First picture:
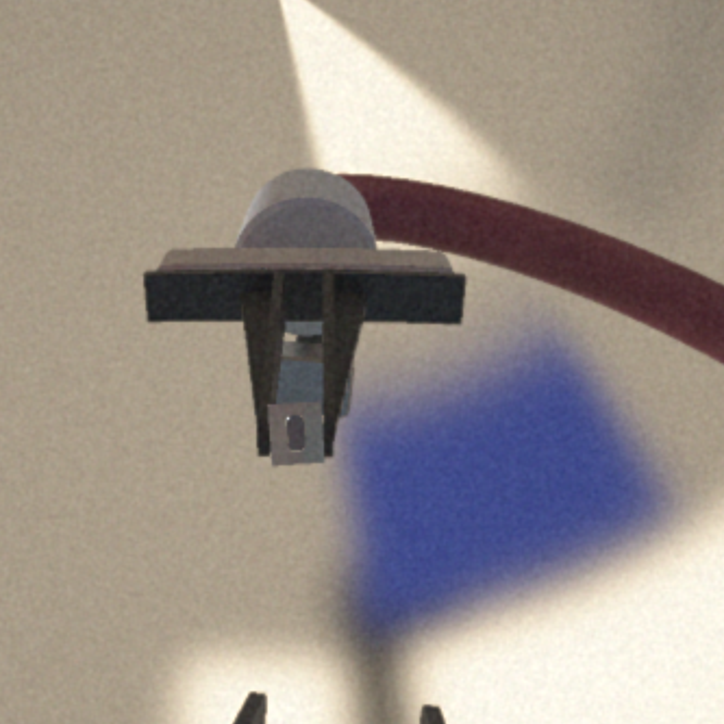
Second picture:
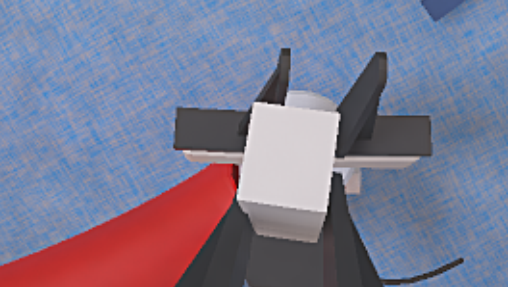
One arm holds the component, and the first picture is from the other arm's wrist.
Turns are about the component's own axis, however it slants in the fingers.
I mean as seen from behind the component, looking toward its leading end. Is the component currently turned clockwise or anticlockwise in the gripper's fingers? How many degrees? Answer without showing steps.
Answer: clockwise, 4 degrees
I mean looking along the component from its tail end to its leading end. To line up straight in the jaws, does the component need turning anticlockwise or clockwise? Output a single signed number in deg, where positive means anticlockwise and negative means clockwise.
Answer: 4
